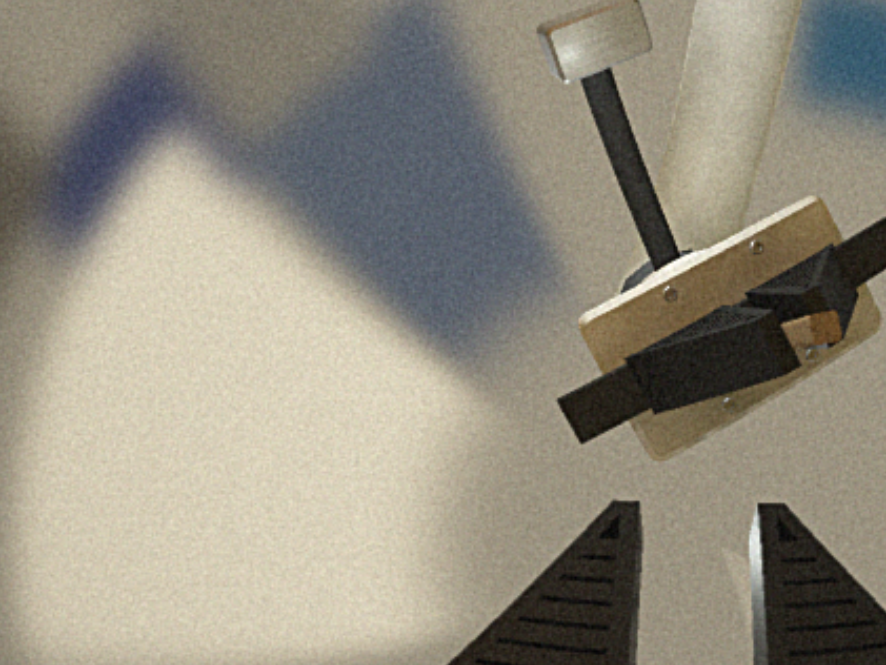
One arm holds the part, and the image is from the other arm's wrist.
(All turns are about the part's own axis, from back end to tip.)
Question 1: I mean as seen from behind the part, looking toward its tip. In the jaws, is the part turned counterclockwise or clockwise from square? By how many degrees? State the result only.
19° counterclockwise

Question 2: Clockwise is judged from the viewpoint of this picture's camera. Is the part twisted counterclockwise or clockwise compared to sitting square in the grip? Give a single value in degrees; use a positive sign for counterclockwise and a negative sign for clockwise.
-19
